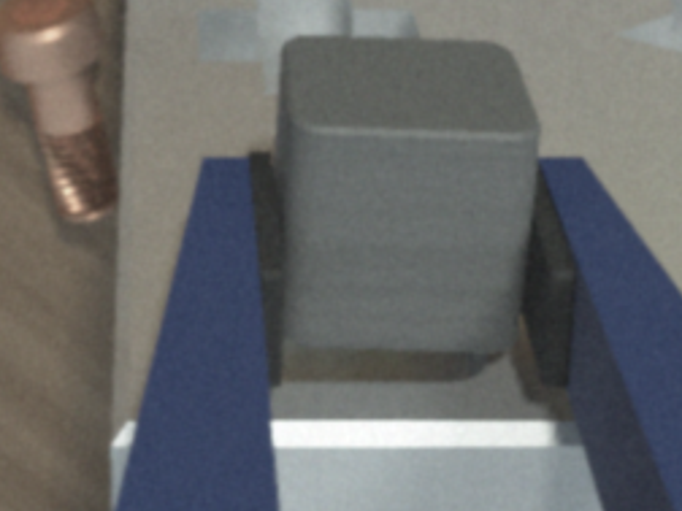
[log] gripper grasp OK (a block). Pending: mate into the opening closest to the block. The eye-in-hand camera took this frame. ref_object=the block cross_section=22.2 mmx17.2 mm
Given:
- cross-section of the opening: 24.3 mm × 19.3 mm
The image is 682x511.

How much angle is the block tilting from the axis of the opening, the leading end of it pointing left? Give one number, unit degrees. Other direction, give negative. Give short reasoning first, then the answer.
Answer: Leading end at [388, 292]
20 mm back along its center line: [404, 105]
If it were straight, that would be at [397, 109]
The difference has a component of 7.6 px right
At about 11.07 px/mm, that's 7.6 / 11.07 = 0.7 mm
Its rear end leans asin(0.7 / 20) = 2° that way, so its leading end points left
Final answer: +2

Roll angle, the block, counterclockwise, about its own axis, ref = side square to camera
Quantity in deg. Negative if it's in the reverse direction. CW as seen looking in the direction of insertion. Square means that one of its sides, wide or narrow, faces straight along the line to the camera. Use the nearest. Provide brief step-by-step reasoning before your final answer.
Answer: Across its leading end, its midline runs from [275, 289] to [501, 296]
Square to the camera, that would run from [276, 277] to [502, 309]
So it's rolled about 10° counterclockwise
Final answer: +10

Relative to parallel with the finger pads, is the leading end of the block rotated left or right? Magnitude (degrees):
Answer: left, 2°

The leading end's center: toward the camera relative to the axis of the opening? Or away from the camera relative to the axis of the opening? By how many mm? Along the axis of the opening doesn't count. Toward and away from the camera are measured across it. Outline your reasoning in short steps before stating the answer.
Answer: Leading end at [388, 292], opening at [351, 312]
Gap along the axis ≈ 4.1 mm
Pushed straight in, it lands at [386, 329]
Its miss has a component of 13.6 px toward the camera
Scale that way ≈ 6.9 px/mm
Offset = 13.6 / 6.9 = 2.0 mm
Final answer: toward, 2.0 mm
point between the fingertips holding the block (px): [388, 202]
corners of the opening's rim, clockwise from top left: [222, 249], [460, 249], [494, 382], [229, 382]
